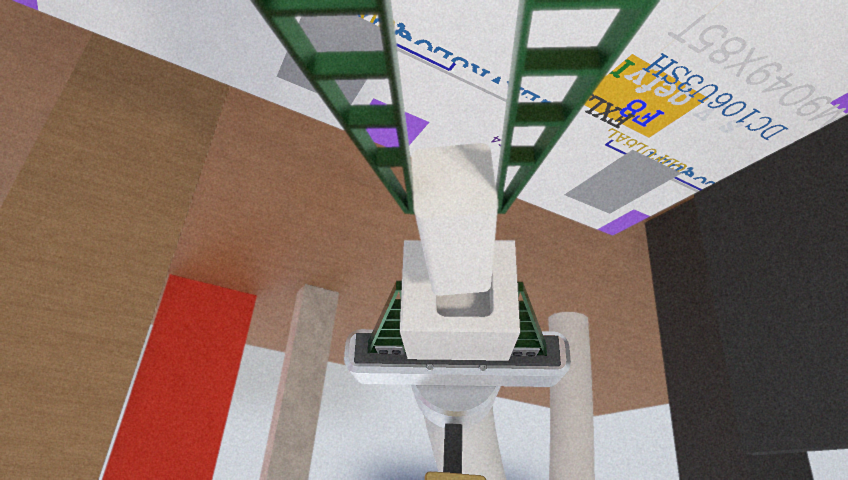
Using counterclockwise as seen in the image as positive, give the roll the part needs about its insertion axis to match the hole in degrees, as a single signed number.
-5
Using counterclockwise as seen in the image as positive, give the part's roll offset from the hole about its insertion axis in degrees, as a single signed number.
5
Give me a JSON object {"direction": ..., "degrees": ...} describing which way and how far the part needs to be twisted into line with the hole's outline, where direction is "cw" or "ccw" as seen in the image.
{"direction": "cw", "degrees": 5}
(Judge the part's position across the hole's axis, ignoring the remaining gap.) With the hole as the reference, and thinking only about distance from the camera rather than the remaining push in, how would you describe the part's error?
Closer to the camera than the target
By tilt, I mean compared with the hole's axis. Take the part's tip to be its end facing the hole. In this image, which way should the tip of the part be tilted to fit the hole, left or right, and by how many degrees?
Left, 2 degrees
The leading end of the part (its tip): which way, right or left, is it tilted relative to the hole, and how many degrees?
Right, 2°
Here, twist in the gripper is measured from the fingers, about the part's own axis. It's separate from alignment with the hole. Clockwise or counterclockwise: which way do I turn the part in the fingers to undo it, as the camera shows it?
clockwise
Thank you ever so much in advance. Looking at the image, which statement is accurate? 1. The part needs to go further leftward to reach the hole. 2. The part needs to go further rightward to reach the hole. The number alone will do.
2
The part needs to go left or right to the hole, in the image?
Right
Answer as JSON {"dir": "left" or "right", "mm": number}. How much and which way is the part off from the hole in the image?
{"dir": "left", "mm": 2.6}
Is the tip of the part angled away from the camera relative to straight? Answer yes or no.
yes
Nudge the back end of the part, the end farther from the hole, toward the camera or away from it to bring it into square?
Away from it
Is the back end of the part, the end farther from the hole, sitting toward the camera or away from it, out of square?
Toward the camera
